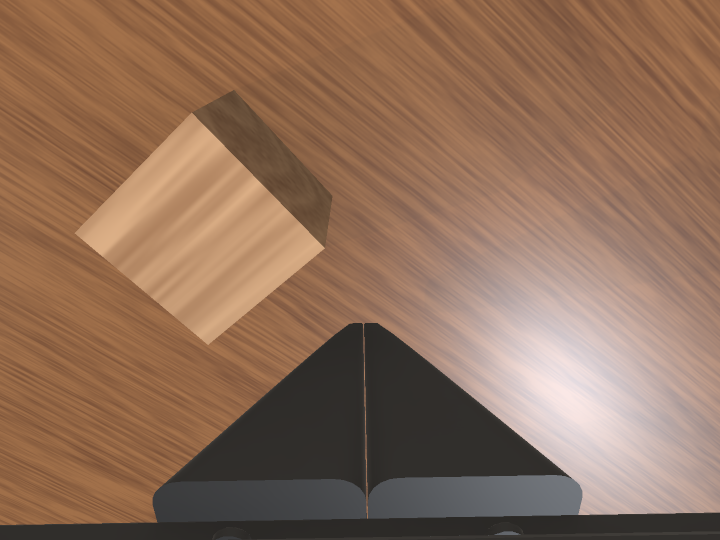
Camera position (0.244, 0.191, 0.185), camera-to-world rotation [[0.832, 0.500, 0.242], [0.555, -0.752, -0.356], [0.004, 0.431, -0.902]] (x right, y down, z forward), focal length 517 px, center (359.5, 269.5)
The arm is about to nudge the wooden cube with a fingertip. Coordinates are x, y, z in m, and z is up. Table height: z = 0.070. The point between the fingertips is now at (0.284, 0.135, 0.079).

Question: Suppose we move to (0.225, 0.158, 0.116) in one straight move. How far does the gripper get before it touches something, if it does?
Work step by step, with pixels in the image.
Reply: Path of the gripper's tip: (363, 337) to (99, 162)
Height above the table: 0.009 m to 0.046 m
After 0.024 m, a finger hits the wooden cube at (266, 294).
Answer: About 0.024 m

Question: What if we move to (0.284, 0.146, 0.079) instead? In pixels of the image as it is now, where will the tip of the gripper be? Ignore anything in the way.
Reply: (391, 303)
